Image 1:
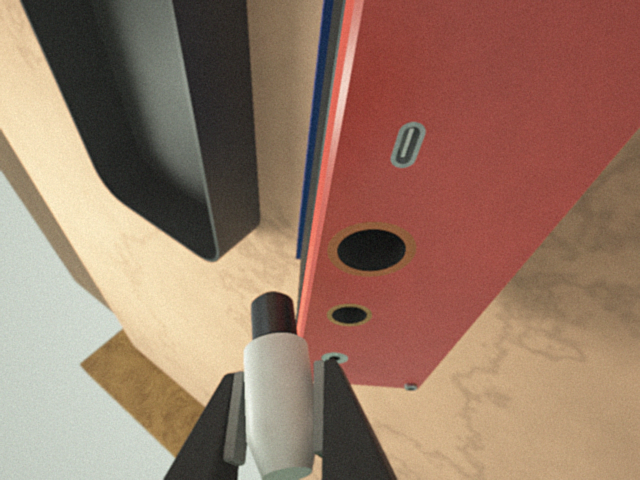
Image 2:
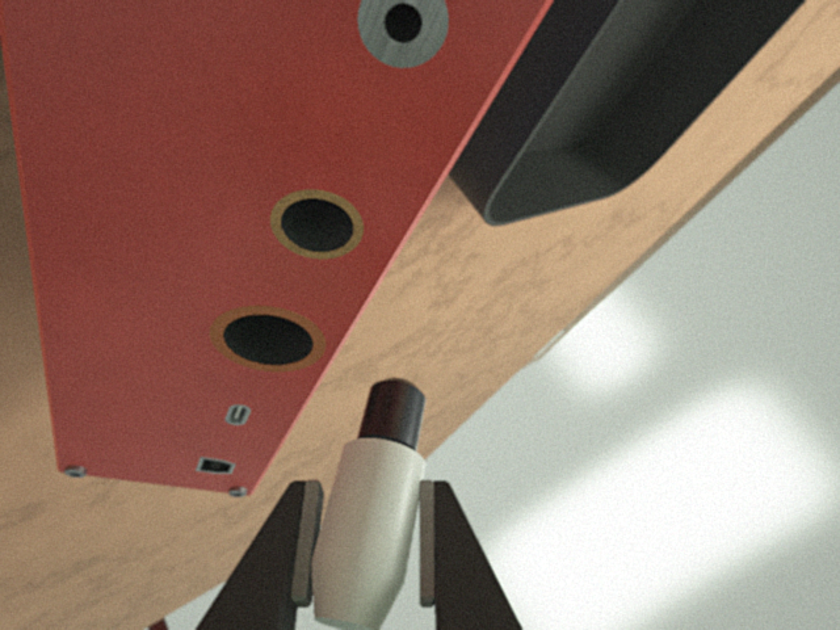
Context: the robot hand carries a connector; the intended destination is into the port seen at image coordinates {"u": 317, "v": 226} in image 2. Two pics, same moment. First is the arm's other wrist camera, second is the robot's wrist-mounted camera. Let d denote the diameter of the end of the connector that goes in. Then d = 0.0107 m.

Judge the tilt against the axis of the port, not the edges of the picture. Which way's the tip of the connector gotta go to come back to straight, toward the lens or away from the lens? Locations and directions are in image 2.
Away
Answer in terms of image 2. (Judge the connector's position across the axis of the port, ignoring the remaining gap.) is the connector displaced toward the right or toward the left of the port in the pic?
toward the right
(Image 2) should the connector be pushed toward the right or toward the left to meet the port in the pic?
toward the left
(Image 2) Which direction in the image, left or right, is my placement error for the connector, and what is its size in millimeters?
Right, 15 mm
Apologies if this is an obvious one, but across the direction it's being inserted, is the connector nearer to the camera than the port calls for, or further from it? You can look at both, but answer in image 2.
further
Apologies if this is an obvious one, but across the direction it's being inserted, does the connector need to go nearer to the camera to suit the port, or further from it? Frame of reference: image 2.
nearer
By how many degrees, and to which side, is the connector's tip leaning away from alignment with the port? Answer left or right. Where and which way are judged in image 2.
11 degrees, right
